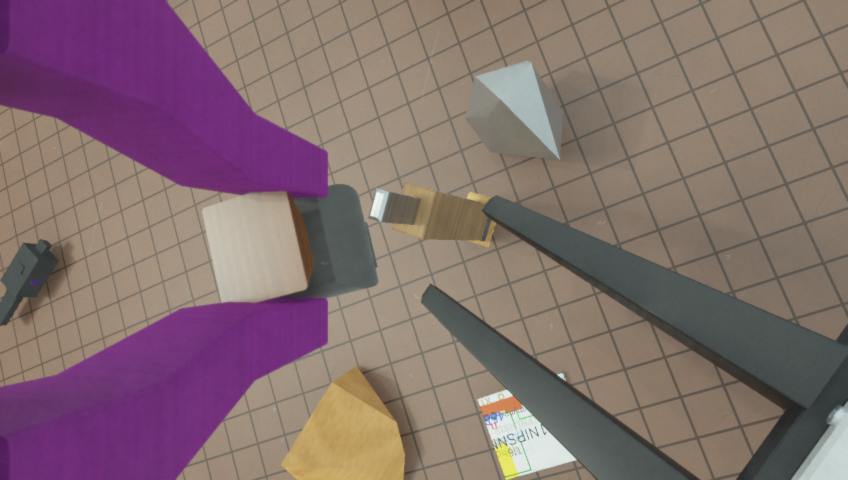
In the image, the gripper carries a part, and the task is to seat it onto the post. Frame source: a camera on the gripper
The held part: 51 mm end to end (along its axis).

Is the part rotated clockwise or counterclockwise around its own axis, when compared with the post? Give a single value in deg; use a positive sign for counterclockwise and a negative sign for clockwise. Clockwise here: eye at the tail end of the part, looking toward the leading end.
31.1
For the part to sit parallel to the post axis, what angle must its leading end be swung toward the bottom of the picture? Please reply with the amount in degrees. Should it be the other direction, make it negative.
-0.8
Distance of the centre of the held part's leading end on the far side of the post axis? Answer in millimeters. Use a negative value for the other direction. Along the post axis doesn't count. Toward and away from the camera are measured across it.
3.7
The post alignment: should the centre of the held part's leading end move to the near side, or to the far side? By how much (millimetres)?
Near side, 3.7 mm
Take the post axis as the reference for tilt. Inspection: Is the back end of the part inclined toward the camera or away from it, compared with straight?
The back end is inclined 2.9° toward the camera.
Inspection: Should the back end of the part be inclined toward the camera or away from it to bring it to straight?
The back end should be inclined 2.9° away from the camera.
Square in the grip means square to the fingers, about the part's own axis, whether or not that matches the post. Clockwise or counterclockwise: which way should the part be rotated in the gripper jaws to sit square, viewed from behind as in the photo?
Clockwise
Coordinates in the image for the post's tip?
[376, 204]
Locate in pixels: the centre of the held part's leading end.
[358, 248]
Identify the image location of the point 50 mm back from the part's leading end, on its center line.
[256, 247]
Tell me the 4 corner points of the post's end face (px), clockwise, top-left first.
[376, 192], [383, 194], [377, 217], [370, 215]
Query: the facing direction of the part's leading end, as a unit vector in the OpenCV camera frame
[0.30, 0.00, 0.95]
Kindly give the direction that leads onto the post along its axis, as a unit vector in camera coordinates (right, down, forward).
[0.35, -0.01, 0.94]
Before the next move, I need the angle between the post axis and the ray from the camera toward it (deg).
25.0°
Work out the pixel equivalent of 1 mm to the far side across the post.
3.2
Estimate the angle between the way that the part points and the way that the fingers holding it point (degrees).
0.0°
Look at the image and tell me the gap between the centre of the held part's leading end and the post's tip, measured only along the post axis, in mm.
2.4 mm
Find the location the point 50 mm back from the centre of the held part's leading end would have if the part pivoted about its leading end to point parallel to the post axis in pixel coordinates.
[244, 250]
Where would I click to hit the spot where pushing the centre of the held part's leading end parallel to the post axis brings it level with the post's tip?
[362, 248]
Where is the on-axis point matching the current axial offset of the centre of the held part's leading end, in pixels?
[373, 204]
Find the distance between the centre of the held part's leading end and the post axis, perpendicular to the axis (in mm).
13.0 mm
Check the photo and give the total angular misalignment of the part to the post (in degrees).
3.0°
